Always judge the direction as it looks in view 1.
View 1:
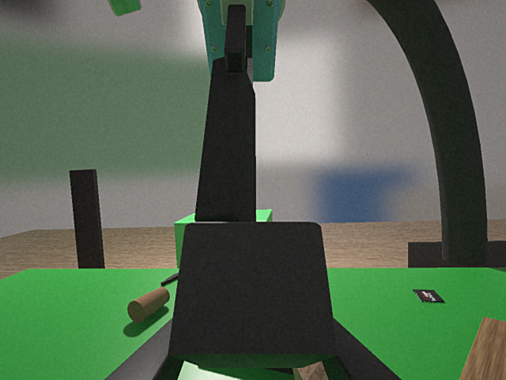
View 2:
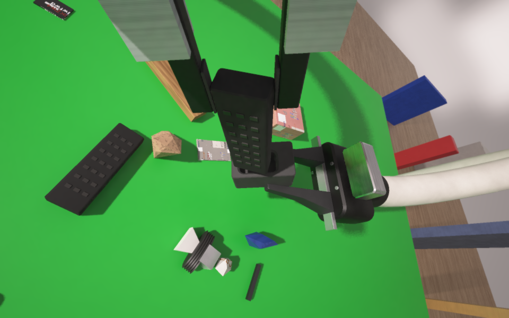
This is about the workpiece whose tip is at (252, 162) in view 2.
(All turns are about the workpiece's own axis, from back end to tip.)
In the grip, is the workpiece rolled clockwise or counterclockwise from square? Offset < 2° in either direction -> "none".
Counterclockwise

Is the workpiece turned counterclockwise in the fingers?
Yes
